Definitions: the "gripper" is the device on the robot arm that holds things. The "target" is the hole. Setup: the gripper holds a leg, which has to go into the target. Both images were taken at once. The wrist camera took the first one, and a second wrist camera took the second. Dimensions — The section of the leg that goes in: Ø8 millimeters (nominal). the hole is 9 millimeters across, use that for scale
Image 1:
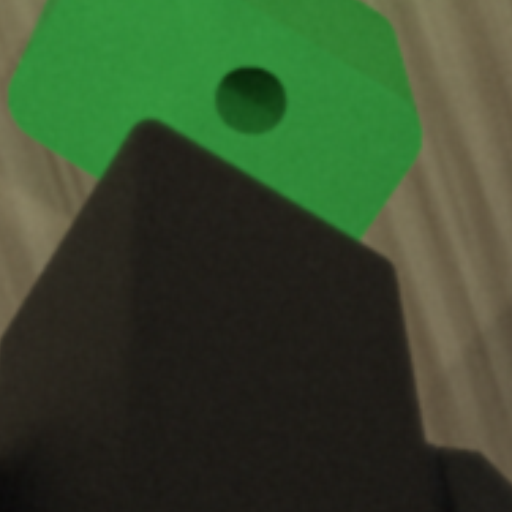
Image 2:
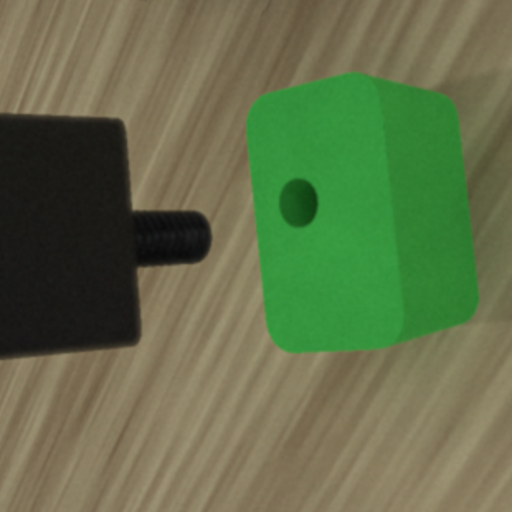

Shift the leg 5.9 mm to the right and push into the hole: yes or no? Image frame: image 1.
No. Tilt the leg's tail end 3 degrees to the left and 3 degrees away from the viewer, pivoting on its leading end. Then make that move, and push it straight in.
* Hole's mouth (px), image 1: (250, 100)
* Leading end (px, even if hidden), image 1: (193, 209)
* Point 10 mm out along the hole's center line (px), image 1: (250, 138)
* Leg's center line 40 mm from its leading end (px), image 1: (197, 472)
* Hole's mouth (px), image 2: (298, 203)
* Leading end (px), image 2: (195, 236)
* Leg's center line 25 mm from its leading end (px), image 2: (21, 242)
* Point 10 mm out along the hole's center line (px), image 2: (259, 203)
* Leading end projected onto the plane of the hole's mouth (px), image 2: (313, 230)
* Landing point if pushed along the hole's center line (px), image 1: (203, 95)
